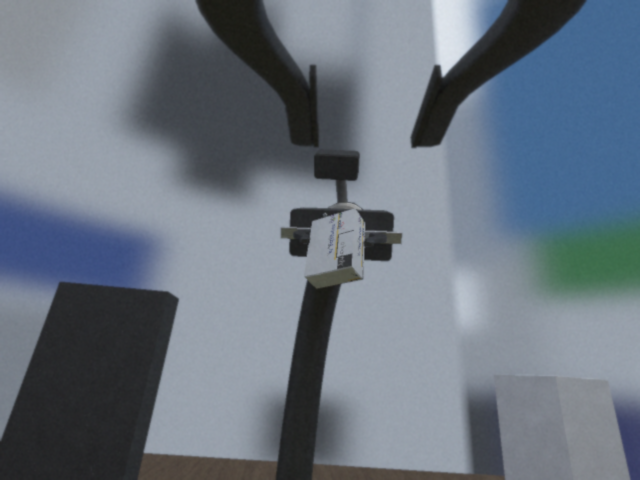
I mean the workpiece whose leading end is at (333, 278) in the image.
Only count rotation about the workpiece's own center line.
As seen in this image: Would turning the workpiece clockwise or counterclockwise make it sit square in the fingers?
clockwise

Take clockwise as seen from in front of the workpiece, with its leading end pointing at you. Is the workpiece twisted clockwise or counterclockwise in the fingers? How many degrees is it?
27 deg counterclockwise

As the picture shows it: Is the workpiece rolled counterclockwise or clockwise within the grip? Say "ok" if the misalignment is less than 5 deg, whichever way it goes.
counterclockwise

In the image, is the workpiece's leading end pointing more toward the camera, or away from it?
toward
